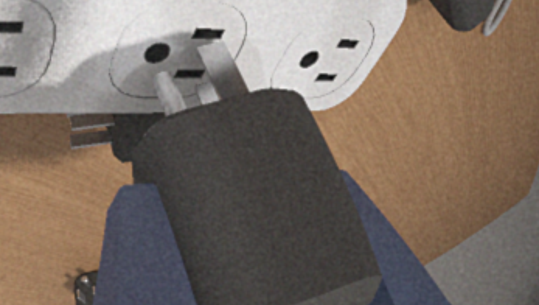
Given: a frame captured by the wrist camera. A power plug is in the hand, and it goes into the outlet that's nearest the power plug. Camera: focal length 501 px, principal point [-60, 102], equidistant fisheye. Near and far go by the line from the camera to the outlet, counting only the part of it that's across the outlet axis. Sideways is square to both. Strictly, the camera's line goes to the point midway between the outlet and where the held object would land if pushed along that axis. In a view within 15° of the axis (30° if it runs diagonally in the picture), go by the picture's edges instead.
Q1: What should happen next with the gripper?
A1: Twist the power plug 20° clockwise, as seen from its rear end. Then slide it straight in.
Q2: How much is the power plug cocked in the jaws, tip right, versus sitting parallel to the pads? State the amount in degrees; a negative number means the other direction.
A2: -1
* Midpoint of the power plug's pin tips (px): [186, 70]
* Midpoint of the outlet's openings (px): [179, 53]
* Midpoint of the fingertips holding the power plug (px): [239, 186]
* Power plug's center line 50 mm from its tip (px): [267, 289]
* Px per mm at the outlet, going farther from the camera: 2.9
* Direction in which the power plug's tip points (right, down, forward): [-0.02, -0.76, 0.64]
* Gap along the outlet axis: 5 mm
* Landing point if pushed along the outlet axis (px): [179, 53]
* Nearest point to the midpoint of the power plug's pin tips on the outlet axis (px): [187, 71]
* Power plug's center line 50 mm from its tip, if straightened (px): [265, 288]
